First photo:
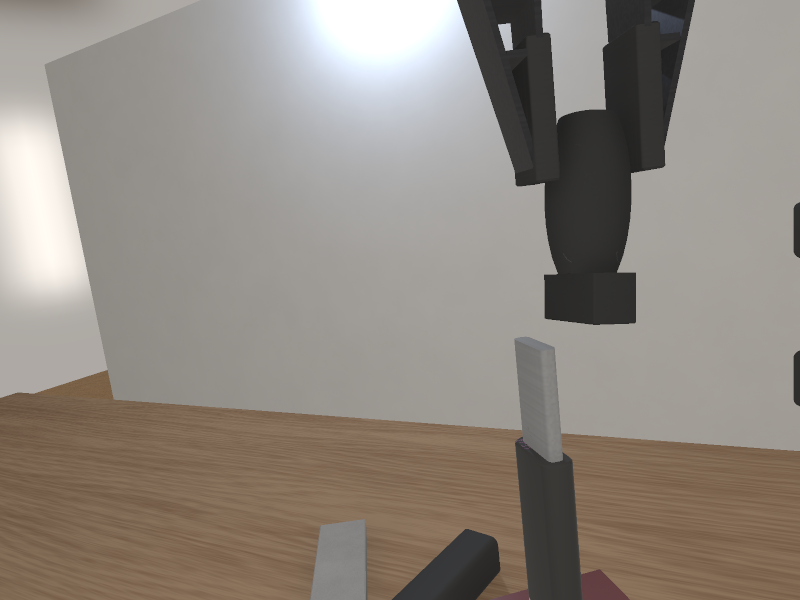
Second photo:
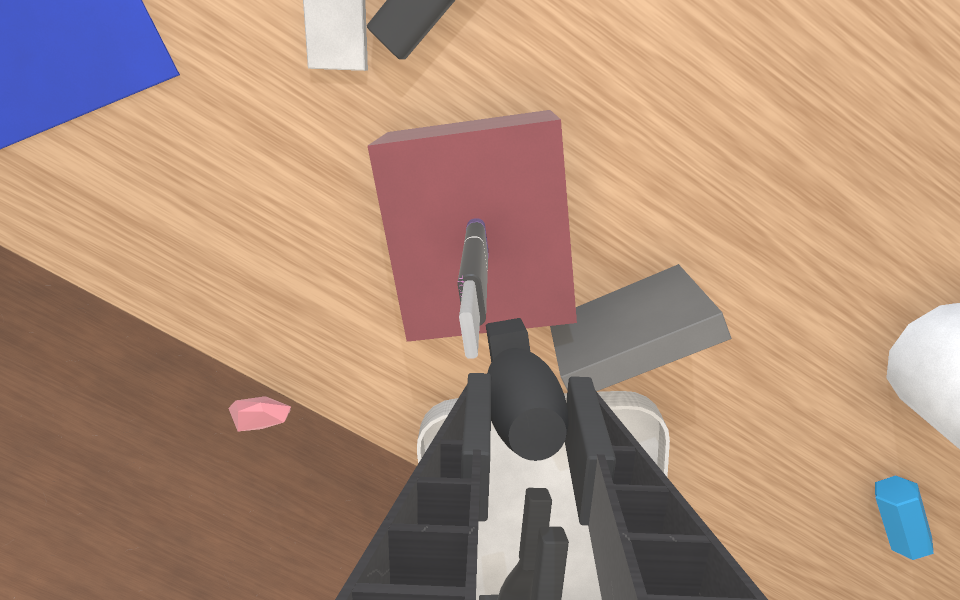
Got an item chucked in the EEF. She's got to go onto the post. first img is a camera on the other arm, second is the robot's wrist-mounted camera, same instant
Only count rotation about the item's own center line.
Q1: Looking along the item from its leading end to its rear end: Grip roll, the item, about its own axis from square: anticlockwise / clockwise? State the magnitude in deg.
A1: 10° clockwise
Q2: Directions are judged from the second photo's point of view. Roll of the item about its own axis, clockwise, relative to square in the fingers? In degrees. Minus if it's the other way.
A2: -10
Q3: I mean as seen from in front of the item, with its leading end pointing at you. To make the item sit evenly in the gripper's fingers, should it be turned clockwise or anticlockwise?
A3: anticlockwise
